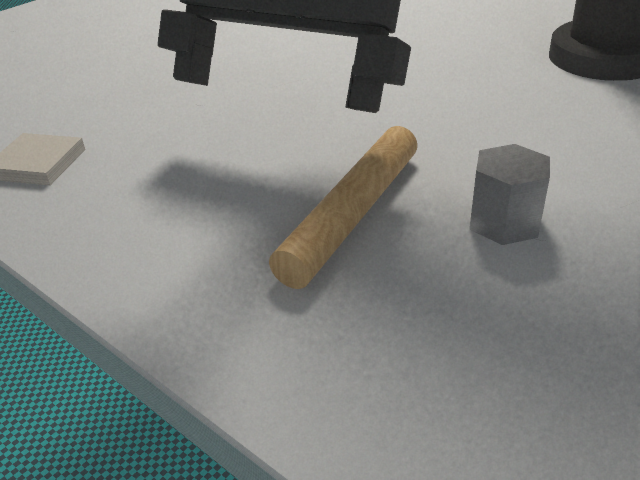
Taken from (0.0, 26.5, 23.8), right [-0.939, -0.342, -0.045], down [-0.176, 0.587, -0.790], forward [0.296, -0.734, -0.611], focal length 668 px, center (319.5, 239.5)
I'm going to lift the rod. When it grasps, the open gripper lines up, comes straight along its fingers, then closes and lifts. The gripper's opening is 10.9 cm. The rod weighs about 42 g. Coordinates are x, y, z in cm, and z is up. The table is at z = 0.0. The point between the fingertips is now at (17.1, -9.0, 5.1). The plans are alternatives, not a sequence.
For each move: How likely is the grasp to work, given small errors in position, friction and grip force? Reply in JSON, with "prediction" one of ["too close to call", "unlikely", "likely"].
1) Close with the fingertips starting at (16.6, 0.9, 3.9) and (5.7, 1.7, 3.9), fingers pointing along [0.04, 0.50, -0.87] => {"prediction": "unlikely"}
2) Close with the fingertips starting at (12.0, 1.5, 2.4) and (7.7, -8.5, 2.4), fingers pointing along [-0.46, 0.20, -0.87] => {"prediction": "unlikely"}
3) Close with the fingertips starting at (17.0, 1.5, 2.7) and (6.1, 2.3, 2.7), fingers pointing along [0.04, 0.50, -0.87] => {"prediction": "unlikely"}
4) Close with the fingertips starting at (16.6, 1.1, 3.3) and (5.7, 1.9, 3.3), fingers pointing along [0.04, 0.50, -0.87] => {"prediction": "unlikely"}
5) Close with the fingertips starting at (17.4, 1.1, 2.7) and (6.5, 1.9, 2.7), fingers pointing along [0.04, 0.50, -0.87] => {"prediction": "unlikely"}
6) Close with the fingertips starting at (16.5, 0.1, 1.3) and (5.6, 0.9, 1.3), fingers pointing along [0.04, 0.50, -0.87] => {"prediction": "likely"}
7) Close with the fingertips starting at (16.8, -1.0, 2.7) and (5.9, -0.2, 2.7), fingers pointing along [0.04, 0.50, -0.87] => {"prediction": "unlikely"}
